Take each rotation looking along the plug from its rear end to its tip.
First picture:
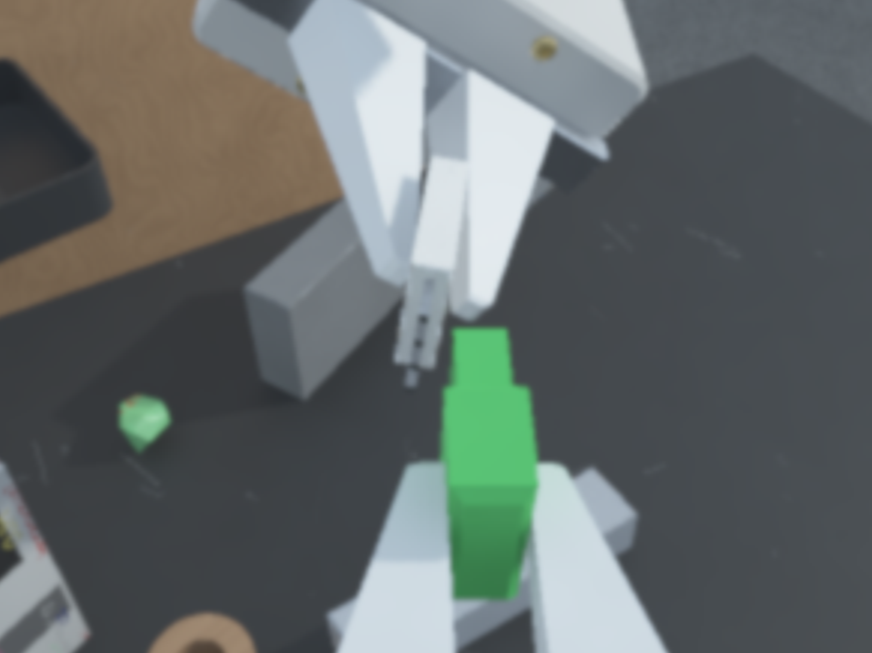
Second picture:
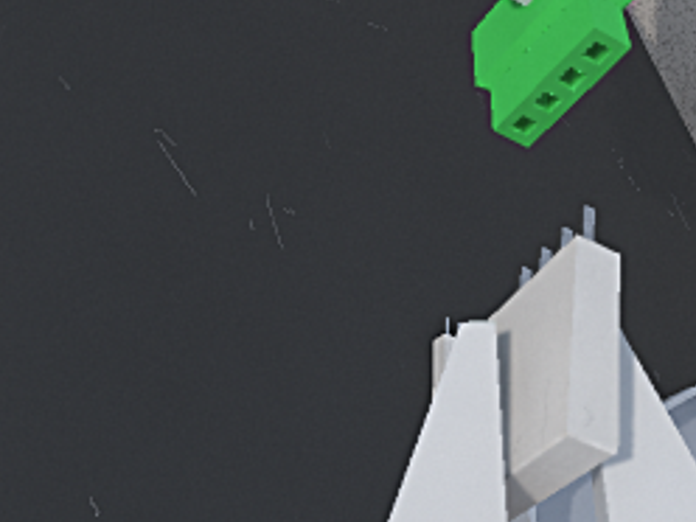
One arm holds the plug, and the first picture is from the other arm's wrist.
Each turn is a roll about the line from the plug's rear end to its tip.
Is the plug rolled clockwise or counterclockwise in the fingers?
Clockwise
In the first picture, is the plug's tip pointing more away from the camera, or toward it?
Toward
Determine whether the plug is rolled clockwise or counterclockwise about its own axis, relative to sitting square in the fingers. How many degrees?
Clockwise, 29°
